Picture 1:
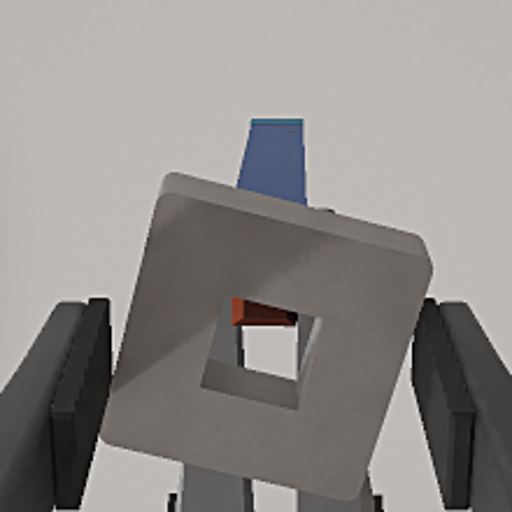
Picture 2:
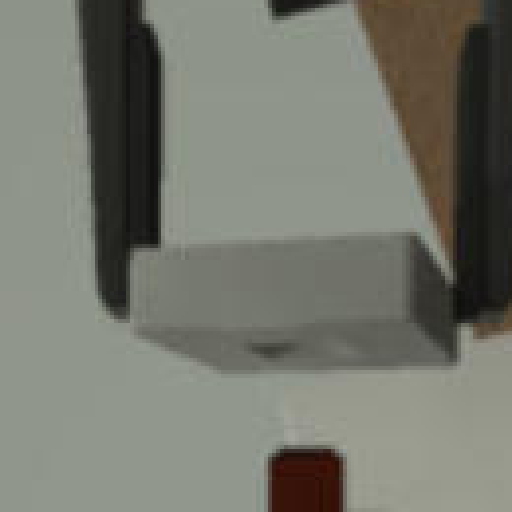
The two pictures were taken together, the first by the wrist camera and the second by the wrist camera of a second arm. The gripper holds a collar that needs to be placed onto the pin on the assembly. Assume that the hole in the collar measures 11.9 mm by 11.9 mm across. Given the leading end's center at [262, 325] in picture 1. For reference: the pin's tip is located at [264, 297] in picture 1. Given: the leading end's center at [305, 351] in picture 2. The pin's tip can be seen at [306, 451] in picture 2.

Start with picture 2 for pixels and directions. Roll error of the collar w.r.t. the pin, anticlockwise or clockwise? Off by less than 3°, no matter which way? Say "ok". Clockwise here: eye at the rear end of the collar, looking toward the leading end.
clockwise
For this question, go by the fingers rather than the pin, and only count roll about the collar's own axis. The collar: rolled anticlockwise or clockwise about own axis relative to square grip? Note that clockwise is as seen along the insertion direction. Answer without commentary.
clockwise
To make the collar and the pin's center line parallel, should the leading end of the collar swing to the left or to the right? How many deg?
1.4° right
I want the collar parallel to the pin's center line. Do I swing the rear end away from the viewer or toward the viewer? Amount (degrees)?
5.3° away
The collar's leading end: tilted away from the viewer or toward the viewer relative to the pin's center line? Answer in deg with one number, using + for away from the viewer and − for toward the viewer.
5.3
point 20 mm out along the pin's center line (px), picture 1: [260, 342]
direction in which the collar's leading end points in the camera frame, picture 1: [0.00, -0.37, 0.93]
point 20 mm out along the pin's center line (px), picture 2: [304, 284]
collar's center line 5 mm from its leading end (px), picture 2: [306, 308]
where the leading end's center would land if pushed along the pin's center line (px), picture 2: [306, 450]
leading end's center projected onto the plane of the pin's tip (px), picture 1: [264, 300]
